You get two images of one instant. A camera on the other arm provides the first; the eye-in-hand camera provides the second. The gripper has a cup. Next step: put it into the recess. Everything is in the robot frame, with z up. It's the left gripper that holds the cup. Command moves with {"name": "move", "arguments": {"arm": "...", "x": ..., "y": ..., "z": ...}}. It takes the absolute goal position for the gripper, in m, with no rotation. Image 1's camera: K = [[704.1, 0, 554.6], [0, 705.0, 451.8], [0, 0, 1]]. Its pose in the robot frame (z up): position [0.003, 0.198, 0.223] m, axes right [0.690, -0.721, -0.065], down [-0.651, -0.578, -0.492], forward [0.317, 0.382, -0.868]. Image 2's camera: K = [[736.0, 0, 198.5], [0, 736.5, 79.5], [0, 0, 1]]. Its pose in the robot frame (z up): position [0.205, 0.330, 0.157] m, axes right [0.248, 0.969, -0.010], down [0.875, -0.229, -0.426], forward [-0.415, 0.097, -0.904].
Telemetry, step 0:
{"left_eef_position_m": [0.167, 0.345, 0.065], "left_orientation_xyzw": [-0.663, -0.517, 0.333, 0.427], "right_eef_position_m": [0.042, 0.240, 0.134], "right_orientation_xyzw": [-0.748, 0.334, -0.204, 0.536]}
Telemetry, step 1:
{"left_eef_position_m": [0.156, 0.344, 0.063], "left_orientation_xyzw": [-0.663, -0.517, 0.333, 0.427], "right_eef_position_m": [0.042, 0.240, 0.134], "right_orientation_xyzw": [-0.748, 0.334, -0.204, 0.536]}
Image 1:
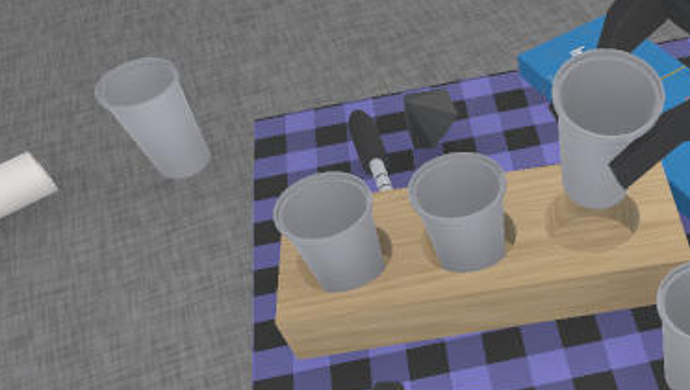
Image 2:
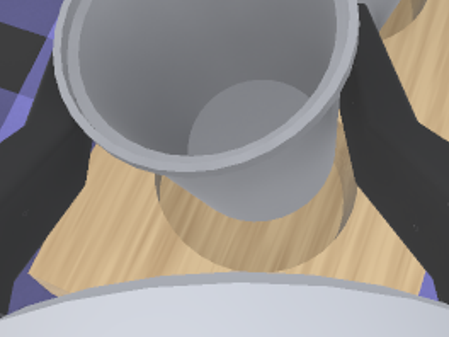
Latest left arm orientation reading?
[-0.663, -0.517, 0.333, 0.427]

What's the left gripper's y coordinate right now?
0.344

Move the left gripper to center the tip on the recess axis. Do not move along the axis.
{"name": "move", "arguments": {"arm": "left", "x": 0.154, "y": 0.345, "z": 0.063}}
